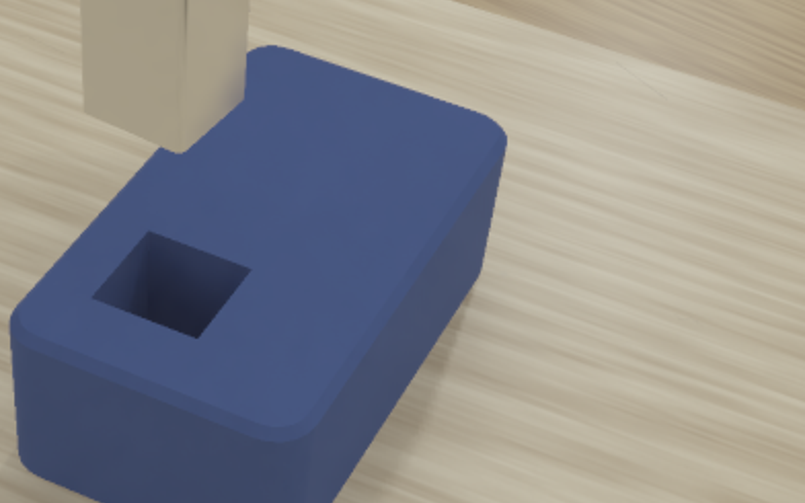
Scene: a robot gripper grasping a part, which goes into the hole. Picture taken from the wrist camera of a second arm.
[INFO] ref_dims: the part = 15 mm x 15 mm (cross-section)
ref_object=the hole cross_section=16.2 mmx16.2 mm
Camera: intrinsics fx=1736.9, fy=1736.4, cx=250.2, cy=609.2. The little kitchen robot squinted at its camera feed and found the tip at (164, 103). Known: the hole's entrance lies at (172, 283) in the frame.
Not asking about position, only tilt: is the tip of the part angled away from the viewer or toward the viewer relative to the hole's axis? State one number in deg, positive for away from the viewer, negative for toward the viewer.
0

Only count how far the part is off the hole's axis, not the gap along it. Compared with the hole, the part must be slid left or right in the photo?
Right

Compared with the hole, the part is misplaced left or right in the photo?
Left

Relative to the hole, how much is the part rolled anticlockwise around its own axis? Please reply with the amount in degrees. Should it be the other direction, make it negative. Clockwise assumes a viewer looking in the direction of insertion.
-6

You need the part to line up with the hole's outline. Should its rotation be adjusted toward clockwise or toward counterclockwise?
It should be adjusted toward counterclockwise.

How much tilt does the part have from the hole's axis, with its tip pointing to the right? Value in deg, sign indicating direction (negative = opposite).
0

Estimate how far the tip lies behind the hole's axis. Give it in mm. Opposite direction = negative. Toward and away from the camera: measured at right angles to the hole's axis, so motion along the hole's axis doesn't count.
1.4

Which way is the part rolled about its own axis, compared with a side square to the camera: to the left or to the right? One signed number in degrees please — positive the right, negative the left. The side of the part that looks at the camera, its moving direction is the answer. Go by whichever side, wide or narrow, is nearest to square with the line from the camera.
-34

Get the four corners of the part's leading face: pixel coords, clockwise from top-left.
(79, 110), (149, 54), (247, 95), (180, 155)

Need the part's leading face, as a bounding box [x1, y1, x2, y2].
[79, 54, 247, 155]

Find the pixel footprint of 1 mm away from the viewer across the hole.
4.9

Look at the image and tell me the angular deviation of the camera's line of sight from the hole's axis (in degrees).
49°

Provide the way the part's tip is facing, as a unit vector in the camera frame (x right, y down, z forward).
[-0.05, 0.63, 0.78]

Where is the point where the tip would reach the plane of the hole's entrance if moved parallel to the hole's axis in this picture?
(161, 276)
